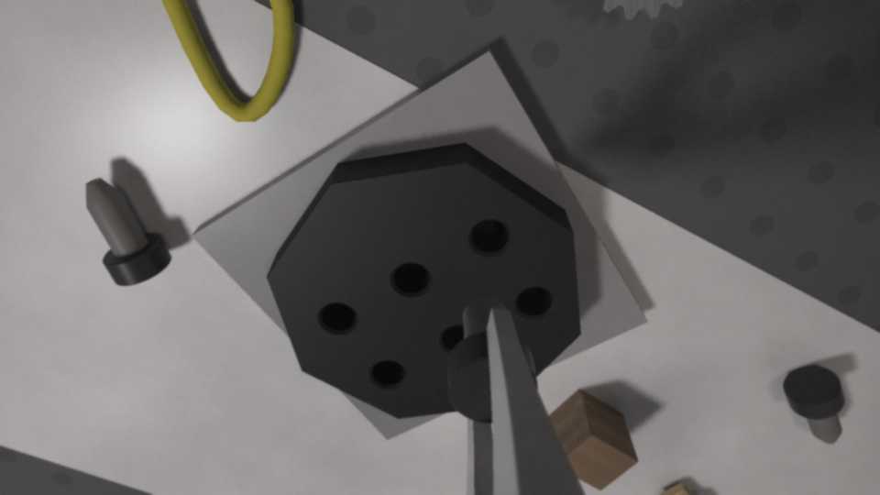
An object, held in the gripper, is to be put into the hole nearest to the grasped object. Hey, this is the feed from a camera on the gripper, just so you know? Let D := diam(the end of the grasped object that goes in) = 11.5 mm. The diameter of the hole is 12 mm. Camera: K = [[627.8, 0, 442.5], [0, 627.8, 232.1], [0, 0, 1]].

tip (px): x=483, y=300
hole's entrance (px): x=490, y=238
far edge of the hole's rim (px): x=492, y=254
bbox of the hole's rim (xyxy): [471, 222, 509, 254]
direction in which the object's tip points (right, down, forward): [0.00, -0.49, 0.87]
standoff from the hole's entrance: 34.0 mm
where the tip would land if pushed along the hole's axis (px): x=477, y=236
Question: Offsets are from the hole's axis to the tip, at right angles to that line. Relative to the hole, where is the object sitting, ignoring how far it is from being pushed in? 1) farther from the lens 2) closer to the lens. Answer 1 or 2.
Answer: 2
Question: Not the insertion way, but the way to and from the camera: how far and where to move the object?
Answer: 1.0 mm farther from the camera
